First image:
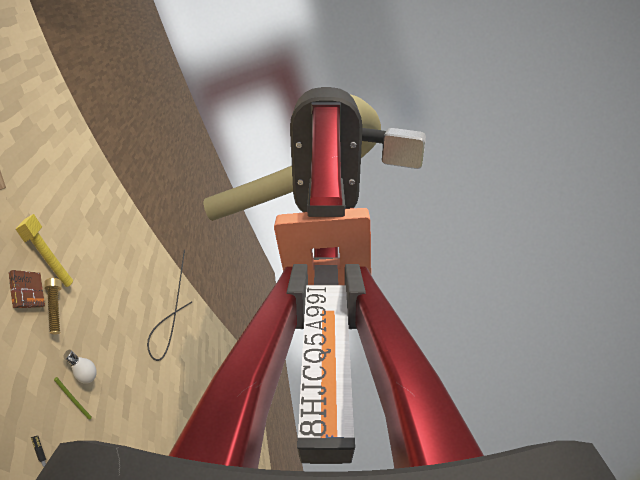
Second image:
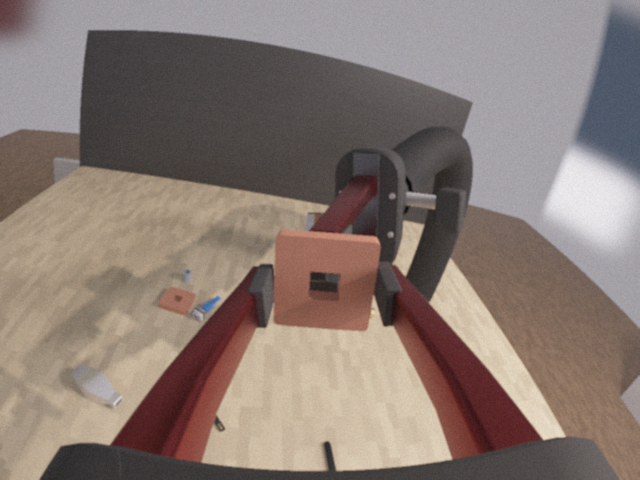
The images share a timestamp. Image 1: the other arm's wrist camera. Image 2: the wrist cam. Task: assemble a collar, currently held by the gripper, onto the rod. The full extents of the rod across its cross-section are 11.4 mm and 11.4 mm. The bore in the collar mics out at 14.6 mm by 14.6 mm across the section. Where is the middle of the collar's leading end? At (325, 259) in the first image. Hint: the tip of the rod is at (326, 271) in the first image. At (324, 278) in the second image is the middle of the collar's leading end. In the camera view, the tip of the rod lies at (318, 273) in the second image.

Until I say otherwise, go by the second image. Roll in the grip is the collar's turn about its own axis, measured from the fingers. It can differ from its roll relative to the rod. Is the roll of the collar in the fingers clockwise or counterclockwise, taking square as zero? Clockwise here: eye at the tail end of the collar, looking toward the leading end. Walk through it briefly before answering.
Across its leading end, its midline runs from (276, 274) to (372, 282)
Square in the fingers, that would run from (277, 278) to (372, 278)
So it's rolled about 5° clockwise
Final answer: Clockwise
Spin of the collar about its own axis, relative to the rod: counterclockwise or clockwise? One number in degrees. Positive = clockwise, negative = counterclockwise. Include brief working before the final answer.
Across its leading end, its midline runs from (276, 274) to (372, 282)
Matched to the rod, that would run from (277, 278) to (372, 278)
So it's rolled about 5° clockwise
Final answer: 5
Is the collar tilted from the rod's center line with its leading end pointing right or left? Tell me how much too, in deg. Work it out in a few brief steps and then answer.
Leading end at (324, 278)
10 mm back along its center line: (324, 287)
If it were straight, that would be at (324, 287)
The difference has a component of 0.5 px left
At about 2.13 px/mm, that's 0.5 / 2.13 = 0.2 mm
Its tail end leans asin(0.2 / 10) = 1° that way, so its leading end points right
Final answer: Right, 1 deg
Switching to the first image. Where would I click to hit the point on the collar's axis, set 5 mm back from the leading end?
(325, 253)
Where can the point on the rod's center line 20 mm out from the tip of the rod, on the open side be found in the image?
(326, 247)
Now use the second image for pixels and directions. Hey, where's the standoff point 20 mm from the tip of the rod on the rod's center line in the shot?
(317, 291)
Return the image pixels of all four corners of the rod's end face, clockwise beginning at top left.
(310, 266), (325, 266), (325, 280), (310, 280)
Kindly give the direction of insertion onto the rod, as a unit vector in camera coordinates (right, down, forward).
[-0.01, -0.31, 0.95]
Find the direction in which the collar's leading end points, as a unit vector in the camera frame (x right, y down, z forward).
[0.01, -0.31, 0.95]
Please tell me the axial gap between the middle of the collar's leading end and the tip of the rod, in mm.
5.6 mm
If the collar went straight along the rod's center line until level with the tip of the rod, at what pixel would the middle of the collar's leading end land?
(324, 273)
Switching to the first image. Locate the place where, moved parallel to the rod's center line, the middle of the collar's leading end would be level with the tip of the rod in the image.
(325, 266)
